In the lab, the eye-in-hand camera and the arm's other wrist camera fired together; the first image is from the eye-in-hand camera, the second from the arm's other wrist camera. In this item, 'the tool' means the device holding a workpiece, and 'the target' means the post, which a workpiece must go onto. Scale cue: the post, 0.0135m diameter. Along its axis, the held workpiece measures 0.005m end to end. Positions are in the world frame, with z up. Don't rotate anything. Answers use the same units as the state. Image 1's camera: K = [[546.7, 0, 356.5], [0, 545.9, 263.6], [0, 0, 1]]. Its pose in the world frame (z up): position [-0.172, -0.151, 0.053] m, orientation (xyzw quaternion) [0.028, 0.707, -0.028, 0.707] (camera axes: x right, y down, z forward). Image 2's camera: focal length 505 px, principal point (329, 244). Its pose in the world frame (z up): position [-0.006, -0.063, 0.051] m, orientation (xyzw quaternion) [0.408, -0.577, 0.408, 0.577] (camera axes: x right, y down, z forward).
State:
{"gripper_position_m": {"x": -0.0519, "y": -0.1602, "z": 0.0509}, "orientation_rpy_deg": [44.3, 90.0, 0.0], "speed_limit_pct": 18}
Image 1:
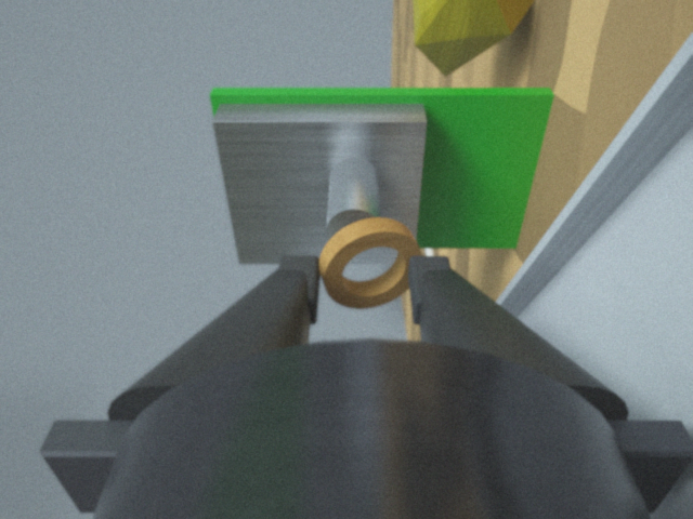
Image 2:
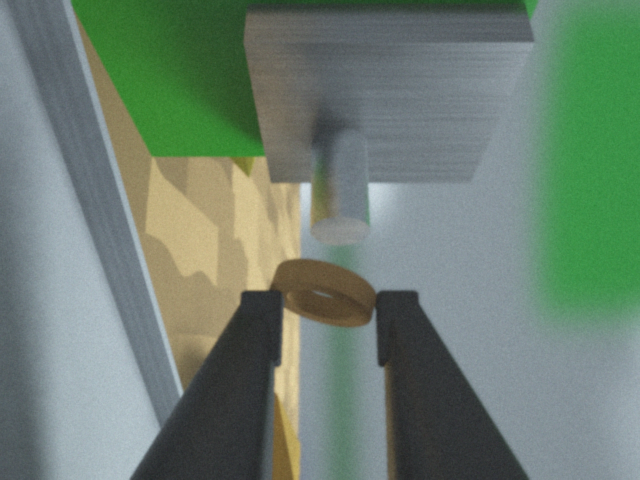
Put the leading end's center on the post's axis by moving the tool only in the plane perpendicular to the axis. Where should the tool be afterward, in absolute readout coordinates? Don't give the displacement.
{"x": -0.0506, "y": -0.1589, "z": 0.0539}
